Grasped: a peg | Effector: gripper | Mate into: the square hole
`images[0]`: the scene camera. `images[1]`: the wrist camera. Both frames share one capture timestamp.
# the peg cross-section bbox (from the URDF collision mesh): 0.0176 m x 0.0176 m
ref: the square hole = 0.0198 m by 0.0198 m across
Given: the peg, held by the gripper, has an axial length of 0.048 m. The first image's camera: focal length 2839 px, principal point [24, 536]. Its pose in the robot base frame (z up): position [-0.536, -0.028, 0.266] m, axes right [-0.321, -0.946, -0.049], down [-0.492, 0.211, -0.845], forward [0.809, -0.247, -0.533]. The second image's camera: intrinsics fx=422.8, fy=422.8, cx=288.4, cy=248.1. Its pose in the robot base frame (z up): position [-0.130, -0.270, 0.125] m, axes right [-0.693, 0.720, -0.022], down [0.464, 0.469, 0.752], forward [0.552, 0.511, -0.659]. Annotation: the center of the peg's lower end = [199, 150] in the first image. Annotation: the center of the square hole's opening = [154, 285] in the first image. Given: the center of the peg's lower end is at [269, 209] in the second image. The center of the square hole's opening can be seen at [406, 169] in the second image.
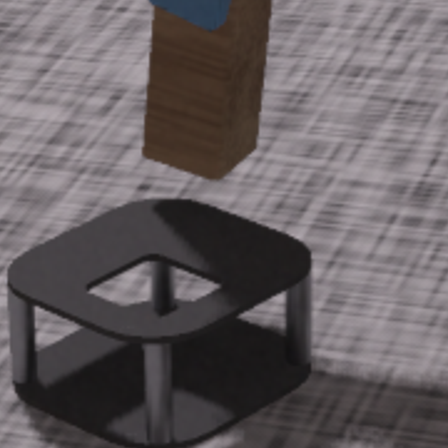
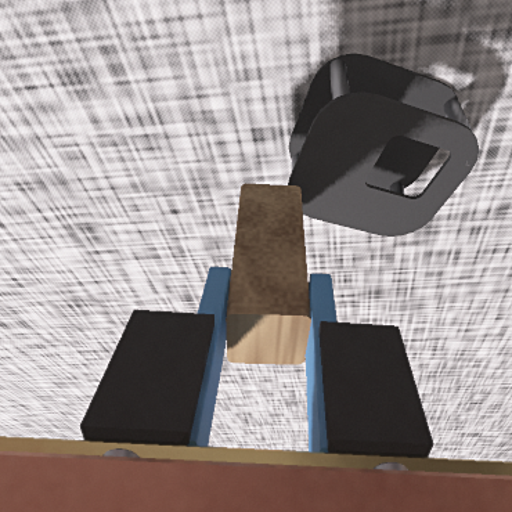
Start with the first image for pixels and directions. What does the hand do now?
Tilt the peg's back end 5.5° left and 5.4° farther from the camera, pivoting on its tip. Twist it 13.8° clockwise, as seen from its back end. Shift the peg 9.1 mm left and 40.5 mm closer to the camera. Then slide it straight in.
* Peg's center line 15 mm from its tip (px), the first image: [205, 82]
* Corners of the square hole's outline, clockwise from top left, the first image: [79, 288], [152, 251], [229, 281], [156, 320]
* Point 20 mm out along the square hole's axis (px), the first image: [151, 186]
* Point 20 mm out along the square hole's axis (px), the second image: [419, 217]
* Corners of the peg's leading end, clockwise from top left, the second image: [240, 182], [301, 186], [296, 232], [240, 230]
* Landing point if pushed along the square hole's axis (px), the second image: [271, 190]
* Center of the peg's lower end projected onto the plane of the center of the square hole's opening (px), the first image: [200, 189]
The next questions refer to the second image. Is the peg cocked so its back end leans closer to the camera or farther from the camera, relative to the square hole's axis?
Closer
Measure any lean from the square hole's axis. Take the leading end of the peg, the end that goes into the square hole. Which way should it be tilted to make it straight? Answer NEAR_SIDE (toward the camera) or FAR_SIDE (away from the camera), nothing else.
NEAR_SIDE
